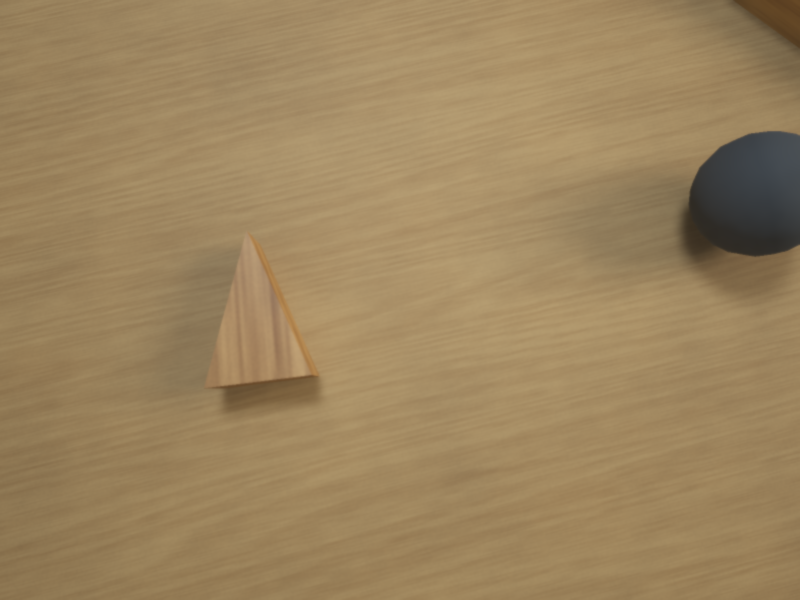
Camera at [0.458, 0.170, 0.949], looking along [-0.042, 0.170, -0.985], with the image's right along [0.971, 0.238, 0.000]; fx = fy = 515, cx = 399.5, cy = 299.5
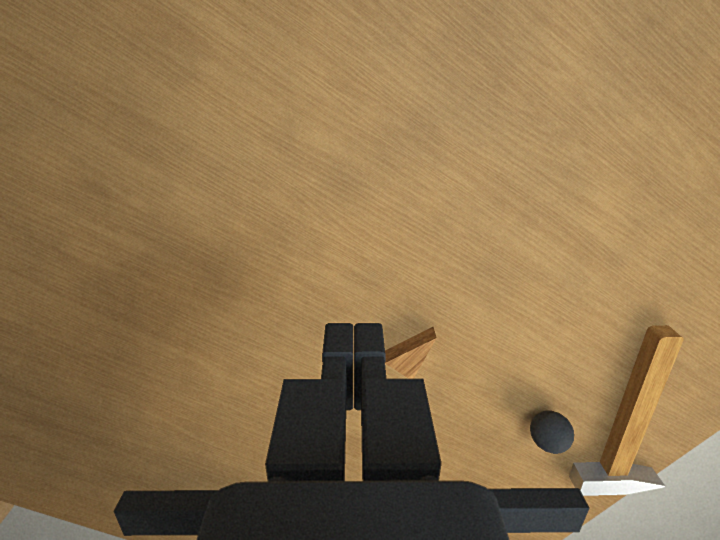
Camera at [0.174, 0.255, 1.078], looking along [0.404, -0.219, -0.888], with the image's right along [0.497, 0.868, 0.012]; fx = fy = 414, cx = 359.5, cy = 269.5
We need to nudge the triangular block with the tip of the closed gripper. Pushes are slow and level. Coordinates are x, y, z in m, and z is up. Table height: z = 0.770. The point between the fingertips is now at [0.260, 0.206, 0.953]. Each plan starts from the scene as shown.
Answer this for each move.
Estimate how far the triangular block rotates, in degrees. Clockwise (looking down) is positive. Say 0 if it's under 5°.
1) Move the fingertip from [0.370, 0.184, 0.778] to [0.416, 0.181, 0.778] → 32
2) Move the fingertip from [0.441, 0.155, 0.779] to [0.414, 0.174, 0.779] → -24
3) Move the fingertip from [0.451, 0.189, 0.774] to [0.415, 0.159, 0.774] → 61
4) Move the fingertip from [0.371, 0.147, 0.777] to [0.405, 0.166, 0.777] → -39
